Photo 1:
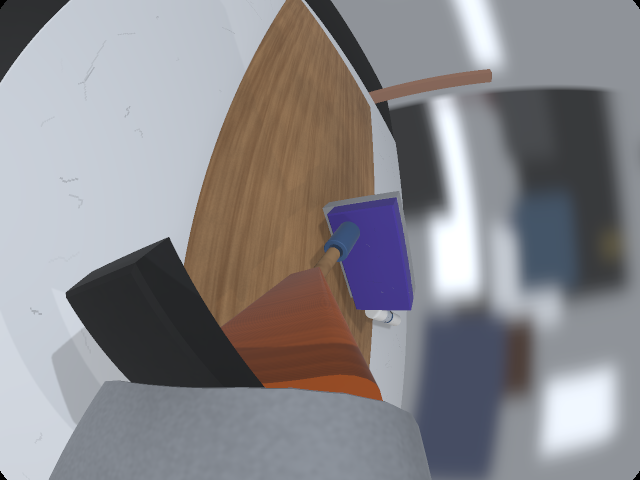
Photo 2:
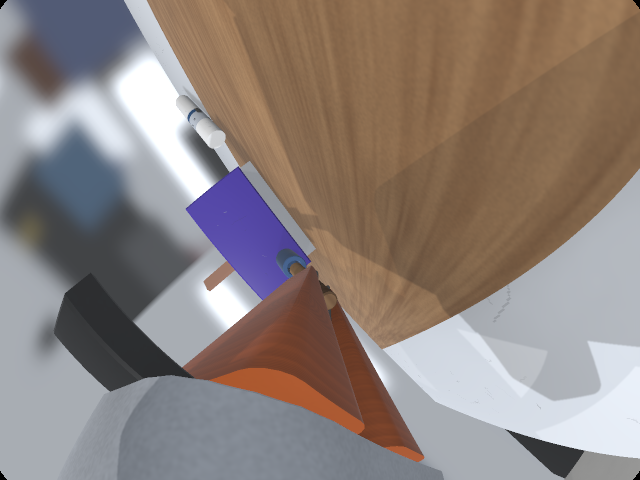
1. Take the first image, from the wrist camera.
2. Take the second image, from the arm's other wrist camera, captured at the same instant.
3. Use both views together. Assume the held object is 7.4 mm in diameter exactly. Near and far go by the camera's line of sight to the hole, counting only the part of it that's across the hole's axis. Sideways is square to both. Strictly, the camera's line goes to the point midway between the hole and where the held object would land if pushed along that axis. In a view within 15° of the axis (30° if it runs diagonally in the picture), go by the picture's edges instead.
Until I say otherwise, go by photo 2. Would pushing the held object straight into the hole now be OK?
Yes. It's lined up and straight, so slide it straight in.
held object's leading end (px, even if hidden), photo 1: (334, 252)
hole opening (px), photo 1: (335, 251)
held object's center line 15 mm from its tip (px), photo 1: (322, 268)
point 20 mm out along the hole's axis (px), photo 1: (320, 272)
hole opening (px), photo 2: (295, 267)
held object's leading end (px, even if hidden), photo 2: (295, 268)
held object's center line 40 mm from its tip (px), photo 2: (320, 292)
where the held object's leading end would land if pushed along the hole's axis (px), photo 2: (295, 268)
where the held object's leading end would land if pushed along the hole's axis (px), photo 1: (335, 251)

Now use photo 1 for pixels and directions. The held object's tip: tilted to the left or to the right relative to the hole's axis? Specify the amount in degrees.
right, 0.3°
